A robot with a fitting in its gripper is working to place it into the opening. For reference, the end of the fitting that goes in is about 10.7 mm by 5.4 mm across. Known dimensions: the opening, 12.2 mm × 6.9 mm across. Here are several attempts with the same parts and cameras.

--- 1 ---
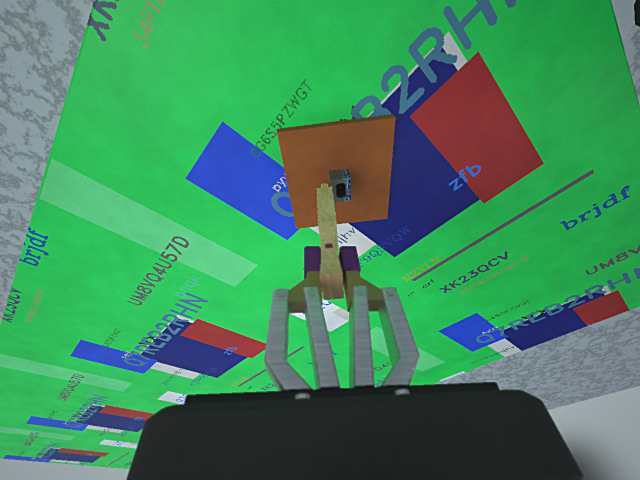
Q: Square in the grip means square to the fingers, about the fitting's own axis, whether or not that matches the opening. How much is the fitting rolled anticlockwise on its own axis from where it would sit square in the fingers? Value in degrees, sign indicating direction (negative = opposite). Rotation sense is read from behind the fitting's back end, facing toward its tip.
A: 9

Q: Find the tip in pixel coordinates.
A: (324, 189)

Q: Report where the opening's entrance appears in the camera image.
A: (340, 190)

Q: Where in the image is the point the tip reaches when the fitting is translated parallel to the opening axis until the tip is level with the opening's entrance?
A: (324, 187)

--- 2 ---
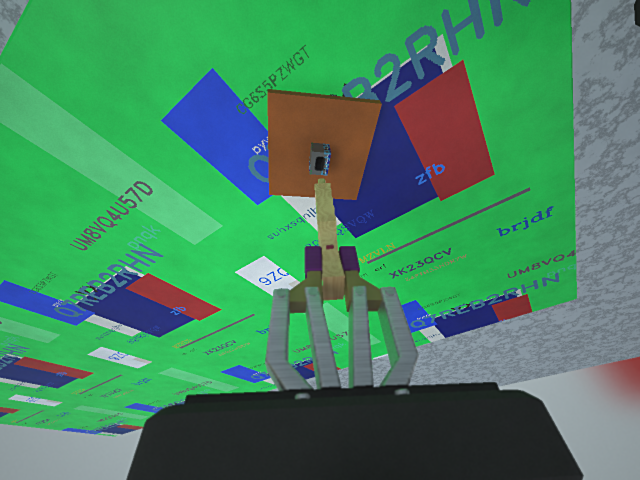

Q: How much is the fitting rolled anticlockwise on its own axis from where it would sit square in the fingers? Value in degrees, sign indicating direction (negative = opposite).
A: 5

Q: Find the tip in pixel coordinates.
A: (321, 184)

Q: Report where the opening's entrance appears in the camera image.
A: (319, 163)

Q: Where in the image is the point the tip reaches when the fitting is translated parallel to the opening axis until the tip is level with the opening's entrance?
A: (319, 166)

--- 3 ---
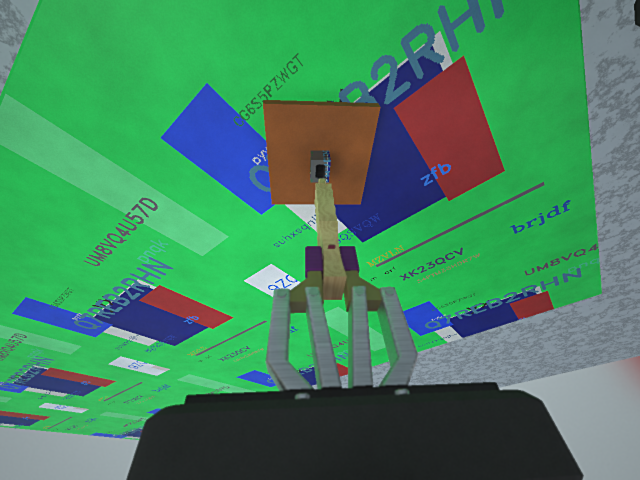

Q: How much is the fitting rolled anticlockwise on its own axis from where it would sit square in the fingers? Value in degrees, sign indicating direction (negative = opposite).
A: 0

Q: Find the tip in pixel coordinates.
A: (321, 184)

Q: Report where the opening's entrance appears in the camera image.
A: (320, 171)

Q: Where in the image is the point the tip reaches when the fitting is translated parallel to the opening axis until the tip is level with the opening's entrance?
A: (320, 171)

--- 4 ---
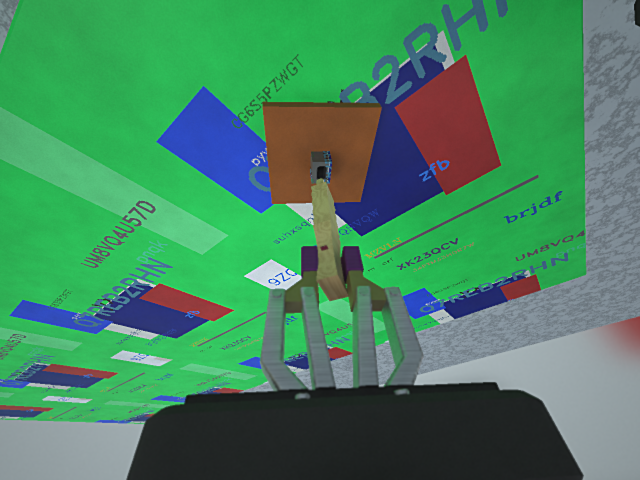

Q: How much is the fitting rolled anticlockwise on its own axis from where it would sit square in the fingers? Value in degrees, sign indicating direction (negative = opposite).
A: 23

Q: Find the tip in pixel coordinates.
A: (321, 184)

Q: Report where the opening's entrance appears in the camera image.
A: (321, 173)

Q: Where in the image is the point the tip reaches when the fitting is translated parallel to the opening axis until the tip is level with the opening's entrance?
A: (319, 171)

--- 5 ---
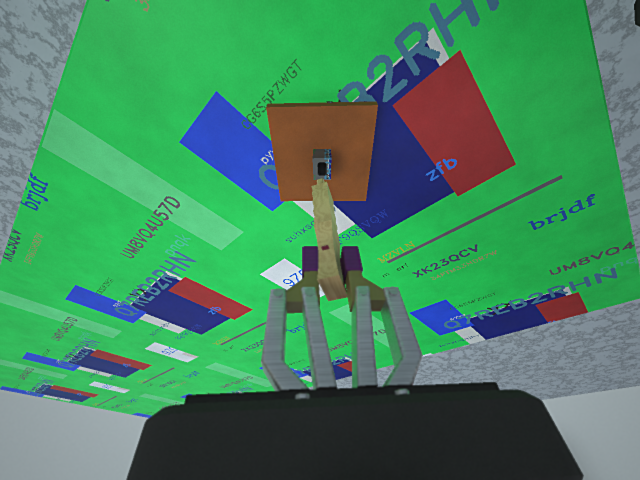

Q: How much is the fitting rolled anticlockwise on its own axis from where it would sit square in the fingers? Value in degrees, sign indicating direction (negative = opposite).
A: 20

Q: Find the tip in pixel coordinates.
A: (321, 184)

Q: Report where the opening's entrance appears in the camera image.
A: (322, 169)

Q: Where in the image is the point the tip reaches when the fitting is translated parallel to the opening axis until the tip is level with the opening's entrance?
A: (322, 164)
